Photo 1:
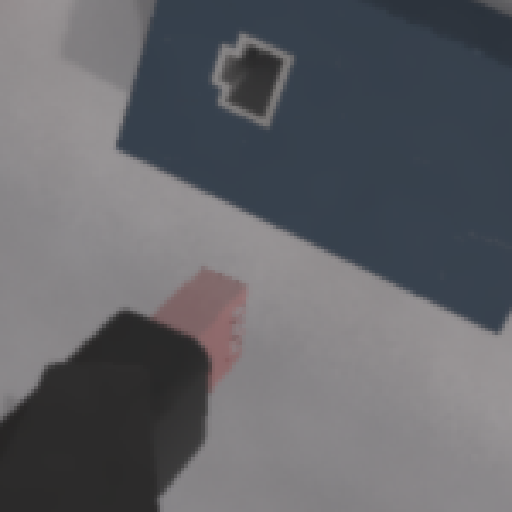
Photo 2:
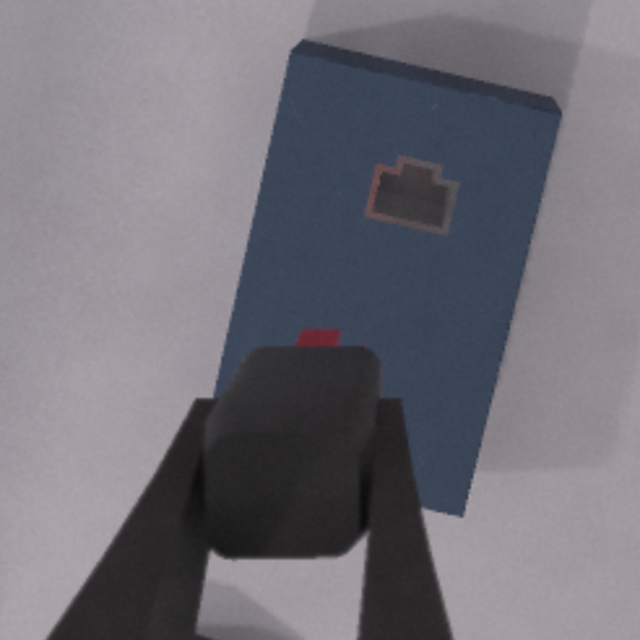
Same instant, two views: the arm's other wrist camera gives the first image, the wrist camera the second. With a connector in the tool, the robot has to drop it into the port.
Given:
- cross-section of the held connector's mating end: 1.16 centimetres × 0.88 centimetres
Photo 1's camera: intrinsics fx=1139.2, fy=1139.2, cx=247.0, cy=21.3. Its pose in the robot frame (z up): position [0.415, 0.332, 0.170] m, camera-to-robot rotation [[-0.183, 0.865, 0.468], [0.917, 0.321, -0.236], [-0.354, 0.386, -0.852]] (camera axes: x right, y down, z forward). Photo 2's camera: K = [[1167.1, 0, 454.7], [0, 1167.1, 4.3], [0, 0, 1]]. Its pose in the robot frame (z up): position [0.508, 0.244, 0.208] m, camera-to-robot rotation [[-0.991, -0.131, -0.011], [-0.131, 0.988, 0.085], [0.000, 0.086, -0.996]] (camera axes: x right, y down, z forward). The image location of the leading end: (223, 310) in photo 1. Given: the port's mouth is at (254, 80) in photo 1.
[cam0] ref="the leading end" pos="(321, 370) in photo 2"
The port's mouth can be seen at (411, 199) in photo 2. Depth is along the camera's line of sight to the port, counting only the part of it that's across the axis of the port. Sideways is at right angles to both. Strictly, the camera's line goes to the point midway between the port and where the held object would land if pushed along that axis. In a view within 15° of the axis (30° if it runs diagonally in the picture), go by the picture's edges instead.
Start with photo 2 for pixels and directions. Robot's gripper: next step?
Tilt the connector's tail end 8 degrees further from the camera, pivoting on its leading end. Roll it 13 degrees clockwise, as seen from its tail end. Shift the connector 7.5 mm to the right and 14.1 mm nearer to the camera. Then slide it straight in.
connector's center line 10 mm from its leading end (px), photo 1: (183, 353)
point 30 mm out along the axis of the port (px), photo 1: (179, 173)
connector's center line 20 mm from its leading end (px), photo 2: (307, 416)
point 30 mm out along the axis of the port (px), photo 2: (404, 252)
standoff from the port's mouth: 42.4 mm
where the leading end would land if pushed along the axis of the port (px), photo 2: (350, 270)
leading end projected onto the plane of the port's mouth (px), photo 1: (320, 153)
